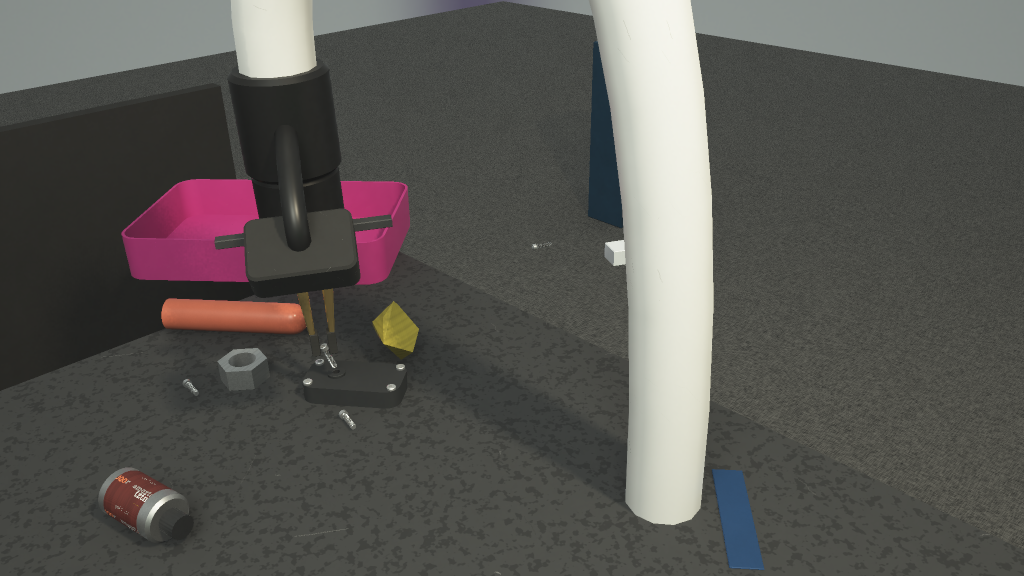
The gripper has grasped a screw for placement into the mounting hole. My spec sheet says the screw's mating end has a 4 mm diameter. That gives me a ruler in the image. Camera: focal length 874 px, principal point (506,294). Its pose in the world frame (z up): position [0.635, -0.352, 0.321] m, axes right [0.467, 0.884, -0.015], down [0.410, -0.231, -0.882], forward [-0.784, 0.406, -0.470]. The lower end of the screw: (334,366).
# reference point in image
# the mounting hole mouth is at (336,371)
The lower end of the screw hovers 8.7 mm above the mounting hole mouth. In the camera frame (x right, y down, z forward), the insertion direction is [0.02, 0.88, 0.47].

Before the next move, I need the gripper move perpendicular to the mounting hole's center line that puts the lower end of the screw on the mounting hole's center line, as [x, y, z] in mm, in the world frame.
[-6.7, 2.3, 0.0]
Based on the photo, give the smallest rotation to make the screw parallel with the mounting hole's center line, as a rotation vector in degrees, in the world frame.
[-18, 5, 0]
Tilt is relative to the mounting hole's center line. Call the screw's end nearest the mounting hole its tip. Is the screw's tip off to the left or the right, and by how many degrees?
The right, 18°
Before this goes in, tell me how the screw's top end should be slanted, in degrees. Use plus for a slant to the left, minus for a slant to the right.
-18°
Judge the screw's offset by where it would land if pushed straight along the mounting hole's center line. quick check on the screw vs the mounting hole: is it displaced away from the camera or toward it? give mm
toward the camera, 7.0 mm
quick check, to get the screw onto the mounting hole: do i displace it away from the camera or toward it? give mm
away from the camera, 7.0 mm
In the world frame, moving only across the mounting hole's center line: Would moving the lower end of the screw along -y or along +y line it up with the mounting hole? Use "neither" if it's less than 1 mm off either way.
+y
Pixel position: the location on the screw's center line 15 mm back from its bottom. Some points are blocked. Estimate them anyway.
(326,350)
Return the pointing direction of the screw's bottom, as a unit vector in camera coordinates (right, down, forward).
[0.32, 0.80, 0.50]
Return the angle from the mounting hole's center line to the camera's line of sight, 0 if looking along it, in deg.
58°
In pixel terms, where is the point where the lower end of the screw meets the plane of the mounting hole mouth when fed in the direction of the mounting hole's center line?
(336,376)
